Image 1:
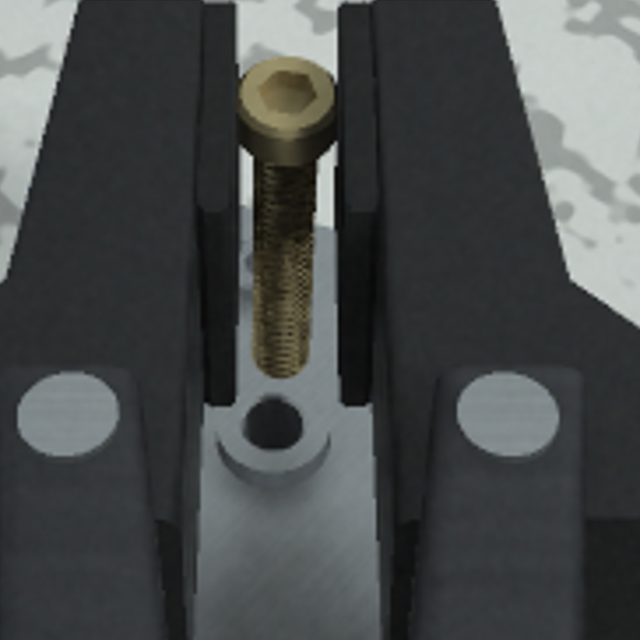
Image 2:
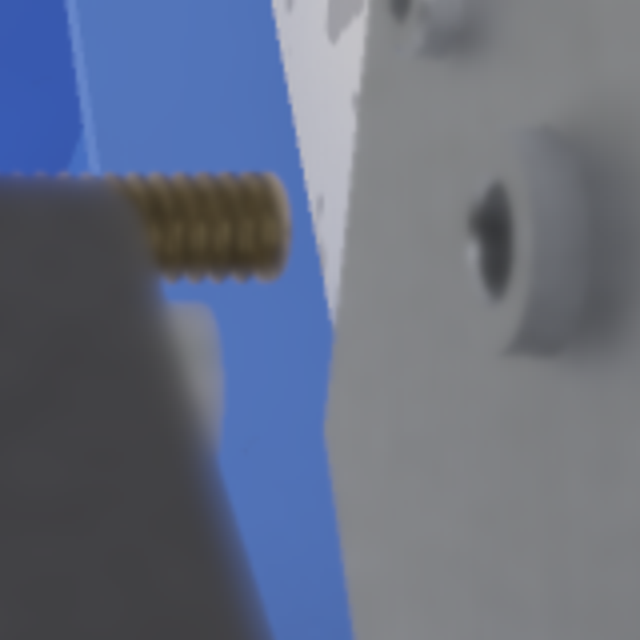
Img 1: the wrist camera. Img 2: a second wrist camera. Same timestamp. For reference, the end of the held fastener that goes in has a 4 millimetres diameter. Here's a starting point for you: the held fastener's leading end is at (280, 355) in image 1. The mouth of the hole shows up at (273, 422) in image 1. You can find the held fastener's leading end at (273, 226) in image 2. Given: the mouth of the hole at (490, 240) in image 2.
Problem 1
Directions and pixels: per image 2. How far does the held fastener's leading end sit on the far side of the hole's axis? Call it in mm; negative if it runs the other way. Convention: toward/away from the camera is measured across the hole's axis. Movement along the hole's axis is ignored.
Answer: -0.4

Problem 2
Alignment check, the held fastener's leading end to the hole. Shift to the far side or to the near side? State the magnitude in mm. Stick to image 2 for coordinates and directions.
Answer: 0.4 mm to the far side

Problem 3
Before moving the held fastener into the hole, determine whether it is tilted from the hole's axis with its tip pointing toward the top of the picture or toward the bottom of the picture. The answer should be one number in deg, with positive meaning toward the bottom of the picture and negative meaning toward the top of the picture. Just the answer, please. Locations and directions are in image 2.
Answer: -2

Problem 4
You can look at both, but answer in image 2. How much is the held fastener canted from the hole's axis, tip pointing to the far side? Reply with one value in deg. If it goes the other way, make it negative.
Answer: 3

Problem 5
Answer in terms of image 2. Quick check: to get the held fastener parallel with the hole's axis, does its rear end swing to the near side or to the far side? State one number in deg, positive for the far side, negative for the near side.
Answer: 3

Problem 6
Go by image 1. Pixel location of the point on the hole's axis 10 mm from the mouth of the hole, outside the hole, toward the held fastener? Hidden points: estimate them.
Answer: (273, 337)

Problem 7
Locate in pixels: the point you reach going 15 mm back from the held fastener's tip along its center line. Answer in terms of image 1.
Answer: (284, 225)

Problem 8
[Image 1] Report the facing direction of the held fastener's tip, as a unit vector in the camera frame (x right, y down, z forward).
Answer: [-0.02, 0.69, 0.72]

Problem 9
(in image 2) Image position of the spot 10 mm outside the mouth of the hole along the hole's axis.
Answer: (213, 234)

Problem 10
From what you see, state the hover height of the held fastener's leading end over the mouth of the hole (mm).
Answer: 7.9

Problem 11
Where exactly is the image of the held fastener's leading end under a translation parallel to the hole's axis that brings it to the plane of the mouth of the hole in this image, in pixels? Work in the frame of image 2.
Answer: (493, 231)

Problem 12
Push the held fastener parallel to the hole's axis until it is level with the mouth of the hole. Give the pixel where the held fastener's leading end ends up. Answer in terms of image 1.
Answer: (280, 422)
